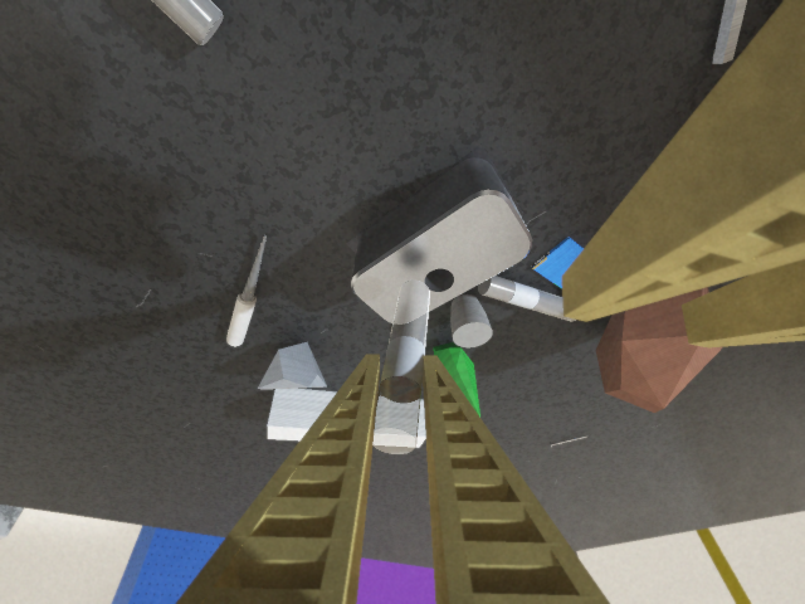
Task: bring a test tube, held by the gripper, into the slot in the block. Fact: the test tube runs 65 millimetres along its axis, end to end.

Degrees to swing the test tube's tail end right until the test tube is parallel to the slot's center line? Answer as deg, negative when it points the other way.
7

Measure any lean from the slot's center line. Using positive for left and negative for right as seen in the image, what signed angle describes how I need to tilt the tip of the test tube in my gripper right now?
7°

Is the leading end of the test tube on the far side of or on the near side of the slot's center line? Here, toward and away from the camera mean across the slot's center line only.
Near side

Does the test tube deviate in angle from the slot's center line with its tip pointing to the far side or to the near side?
Far side

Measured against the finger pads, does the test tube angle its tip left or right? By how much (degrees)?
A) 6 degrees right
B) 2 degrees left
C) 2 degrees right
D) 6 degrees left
A
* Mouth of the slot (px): (439, 280)
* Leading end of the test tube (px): (415, 291)
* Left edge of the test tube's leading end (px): (401, 291)
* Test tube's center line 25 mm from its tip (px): (408, 334)
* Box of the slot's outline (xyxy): [424, 268, 454, 291]
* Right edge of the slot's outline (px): (454, 279)
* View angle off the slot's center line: 39 degrees

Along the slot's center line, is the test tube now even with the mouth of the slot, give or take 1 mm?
No
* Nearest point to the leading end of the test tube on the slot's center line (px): (441, 298)
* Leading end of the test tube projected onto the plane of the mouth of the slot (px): (414, 274)
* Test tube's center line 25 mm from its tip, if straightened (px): (417, 337)
